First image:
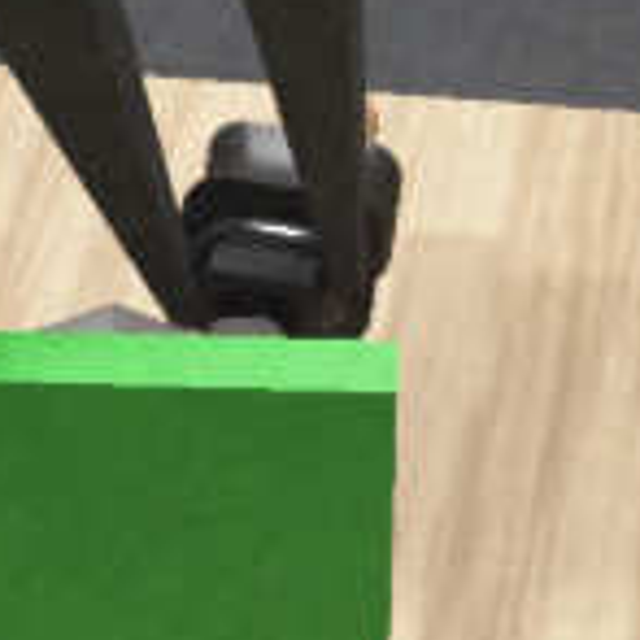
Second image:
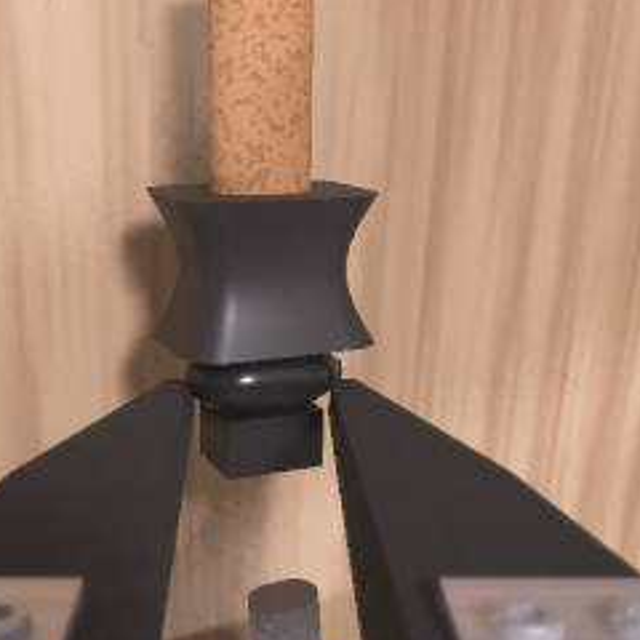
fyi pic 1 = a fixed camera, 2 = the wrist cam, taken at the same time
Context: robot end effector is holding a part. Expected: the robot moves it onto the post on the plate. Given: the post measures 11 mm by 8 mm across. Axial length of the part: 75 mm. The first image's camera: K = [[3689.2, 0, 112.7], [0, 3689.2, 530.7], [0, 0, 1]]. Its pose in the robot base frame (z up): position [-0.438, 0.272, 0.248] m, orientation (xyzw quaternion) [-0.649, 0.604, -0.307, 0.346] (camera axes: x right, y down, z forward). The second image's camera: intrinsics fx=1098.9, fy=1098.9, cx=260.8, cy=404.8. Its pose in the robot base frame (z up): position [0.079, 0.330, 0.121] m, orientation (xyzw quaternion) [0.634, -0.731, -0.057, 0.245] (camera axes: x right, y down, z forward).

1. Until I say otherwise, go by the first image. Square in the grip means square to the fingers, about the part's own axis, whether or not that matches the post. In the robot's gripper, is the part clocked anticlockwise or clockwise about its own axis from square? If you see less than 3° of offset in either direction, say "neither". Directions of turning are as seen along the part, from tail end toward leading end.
anticlockwise
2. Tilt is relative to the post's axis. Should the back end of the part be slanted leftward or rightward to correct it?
It should be slanted leftward.
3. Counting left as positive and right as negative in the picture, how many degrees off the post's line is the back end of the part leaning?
-7°
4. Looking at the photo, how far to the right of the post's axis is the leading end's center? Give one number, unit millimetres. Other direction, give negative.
1.0
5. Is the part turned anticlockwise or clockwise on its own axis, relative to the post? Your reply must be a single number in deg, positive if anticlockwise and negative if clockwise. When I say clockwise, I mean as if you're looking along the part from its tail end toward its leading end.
6
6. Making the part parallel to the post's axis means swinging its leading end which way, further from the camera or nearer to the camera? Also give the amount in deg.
6° further
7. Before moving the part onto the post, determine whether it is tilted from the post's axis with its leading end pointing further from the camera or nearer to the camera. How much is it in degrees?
6° nearer
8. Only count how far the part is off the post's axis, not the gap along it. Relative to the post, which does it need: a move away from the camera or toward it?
toward
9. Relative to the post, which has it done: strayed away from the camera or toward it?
away
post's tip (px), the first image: [245, 342]
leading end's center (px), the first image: [255, 317]
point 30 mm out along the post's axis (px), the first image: [256, 229]
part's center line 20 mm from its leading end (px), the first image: [277, 259]
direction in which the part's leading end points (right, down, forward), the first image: [-0.20, 0.47, -0.86]
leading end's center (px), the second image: [260, 460]
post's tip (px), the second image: [283, 595]
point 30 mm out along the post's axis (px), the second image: [268, 419]
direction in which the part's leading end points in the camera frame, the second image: [0.00, 0.95, 0.30]
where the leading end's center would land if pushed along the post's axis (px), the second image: [270, 567]
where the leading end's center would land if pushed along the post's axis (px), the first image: [247, 392]
